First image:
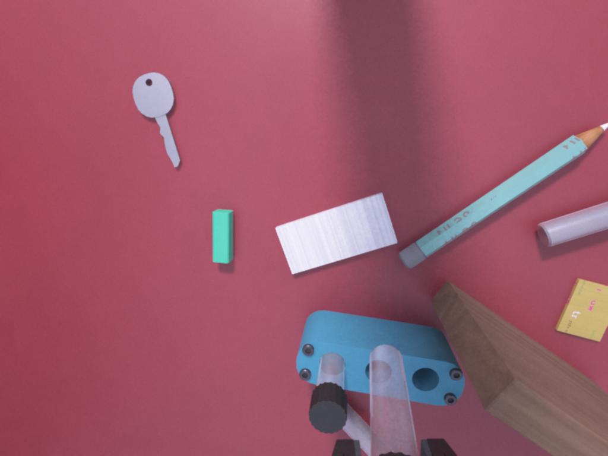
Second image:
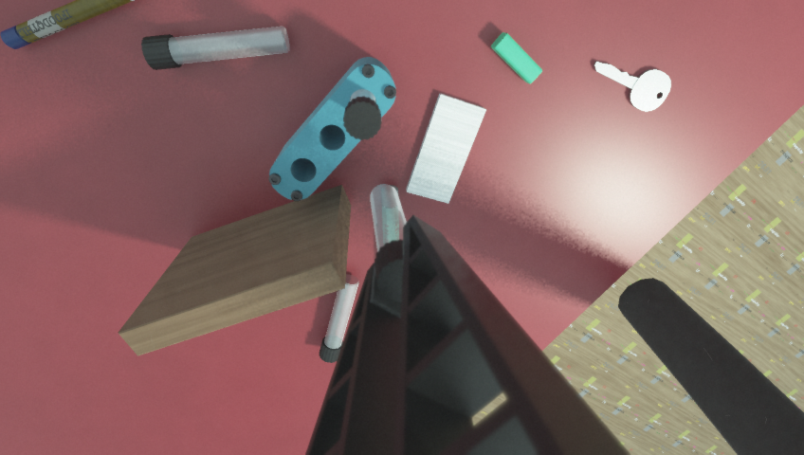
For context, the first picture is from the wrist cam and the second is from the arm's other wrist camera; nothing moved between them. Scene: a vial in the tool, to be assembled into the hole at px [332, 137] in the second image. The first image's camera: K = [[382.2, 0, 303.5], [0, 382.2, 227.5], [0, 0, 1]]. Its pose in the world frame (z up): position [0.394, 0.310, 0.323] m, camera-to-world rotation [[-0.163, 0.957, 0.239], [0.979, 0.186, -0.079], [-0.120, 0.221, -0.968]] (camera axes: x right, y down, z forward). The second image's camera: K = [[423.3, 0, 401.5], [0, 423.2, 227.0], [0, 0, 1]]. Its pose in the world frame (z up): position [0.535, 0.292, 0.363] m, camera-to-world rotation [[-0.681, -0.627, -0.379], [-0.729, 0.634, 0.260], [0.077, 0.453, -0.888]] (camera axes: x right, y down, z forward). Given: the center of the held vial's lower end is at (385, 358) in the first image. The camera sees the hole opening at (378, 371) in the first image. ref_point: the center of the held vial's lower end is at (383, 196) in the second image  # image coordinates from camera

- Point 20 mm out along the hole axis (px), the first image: (381, 396)
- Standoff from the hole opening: 37.7 mm
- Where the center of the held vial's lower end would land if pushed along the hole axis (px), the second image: (381, 169)
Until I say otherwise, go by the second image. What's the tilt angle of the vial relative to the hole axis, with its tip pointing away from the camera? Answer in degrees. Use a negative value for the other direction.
1
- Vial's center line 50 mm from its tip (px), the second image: (395, 248)
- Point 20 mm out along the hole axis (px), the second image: (329, 148)
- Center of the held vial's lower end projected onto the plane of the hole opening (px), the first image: (379, 316)
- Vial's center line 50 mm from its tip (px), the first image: (394, 453)
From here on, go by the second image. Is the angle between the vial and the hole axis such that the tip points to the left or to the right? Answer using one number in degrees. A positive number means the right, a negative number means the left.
-2
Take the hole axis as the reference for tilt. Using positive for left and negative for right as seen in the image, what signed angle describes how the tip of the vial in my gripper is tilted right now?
2°
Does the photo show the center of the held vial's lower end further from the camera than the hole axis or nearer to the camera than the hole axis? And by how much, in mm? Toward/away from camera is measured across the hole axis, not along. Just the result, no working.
Further, 15.4 mm
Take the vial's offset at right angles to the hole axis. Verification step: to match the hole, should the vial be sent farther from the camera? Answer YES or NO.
NO
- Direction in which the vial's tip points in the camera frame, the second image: [-0.12, -0.44, 0.89]
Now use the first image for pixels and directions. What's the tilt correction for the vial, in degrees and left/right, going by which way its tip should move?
2° left
